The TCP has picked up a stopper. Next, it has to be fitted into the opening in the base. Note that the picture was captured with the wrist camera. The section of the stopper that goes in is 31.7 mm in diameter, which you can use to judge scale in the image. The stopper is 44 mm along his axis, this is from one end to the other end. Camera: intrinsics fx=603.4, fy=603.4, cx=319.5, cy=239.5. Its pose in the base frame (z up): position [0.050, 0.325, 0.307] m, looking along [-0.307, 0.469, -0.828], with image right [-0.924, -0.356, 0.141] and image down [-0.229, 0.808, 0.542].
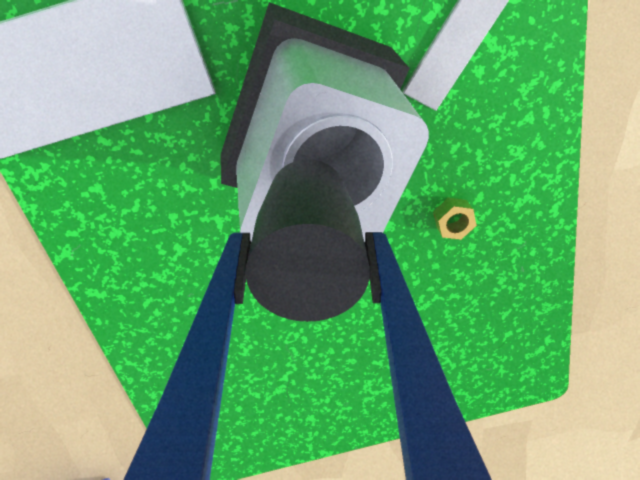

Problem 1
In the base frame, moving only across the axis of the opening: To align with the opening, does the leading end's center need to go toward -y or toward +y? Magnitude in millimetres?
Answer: -y, 6.6 mm
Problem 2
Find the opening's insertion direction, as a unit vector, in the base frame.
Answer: [0.00, 0.00, -1.00]
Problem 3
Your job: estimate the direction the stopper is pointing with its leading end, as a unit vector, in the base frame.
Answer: [-0.11, -0.07, -0.99]
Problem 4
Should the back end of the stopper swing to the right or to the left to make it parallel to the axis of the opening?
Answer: Right
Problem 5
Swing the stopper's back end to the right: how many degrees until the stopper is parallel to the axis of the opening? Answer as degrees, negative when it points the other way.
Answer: 7
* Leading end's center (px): (307, 192)
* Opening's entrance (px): (338, 169)
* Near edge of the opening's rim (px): (325, 128)
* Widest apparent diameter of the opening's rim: 94 px
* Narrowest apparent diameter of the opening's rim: 82 px
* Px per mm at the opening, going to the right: 2.9
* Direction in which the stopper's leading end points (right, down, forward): [-0.02, -0.57, 0.82]
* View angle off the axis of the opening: 28°
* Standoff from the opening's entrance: 10.3 mm
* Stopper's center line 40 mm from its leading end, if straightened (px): (325, 261)
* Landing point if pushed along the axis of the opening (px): (304, 178)
